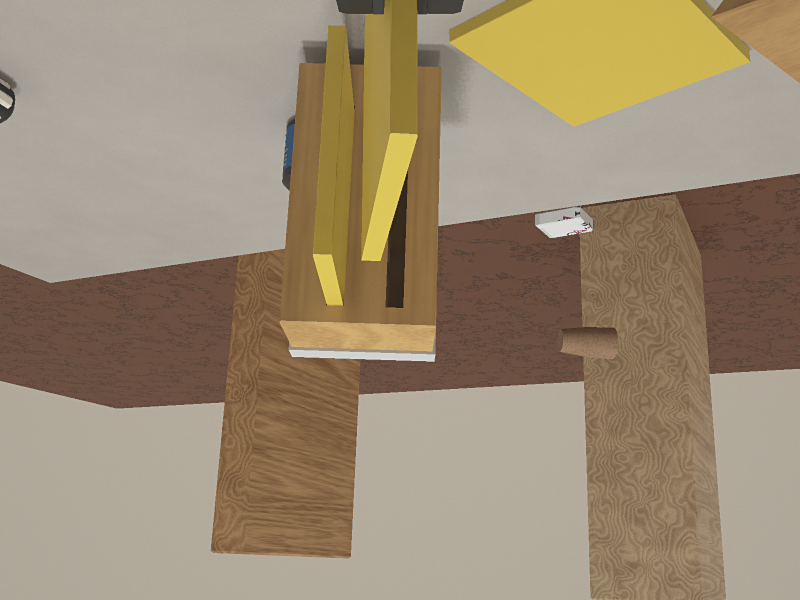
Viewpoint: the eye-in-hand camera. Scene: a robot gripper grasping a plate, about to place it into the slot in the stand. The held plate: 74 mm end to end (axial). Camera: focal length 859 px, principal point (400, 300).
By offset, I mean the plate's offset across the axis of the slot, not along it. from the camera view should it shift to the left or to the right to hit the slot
to the right

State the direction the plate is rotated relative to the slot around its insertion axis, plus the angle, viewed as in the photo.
counterclockwise, 2°

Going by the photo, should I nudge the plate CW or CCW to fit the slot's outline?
Nudge it 2° CW.

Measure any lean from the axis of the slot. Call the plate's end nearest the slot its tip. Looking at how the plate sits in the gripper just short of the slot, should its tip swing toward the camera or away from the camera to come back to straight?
Its tip should swing 2° toward the camera.

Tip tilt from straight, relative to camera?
2° away from the camera.

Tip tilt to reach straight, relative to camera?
2° toward the camera.

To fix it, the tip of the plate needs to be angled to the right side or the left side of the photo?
It needs to be angled to the right side.

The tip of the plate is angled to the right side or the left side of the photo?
It is angled to the left side.
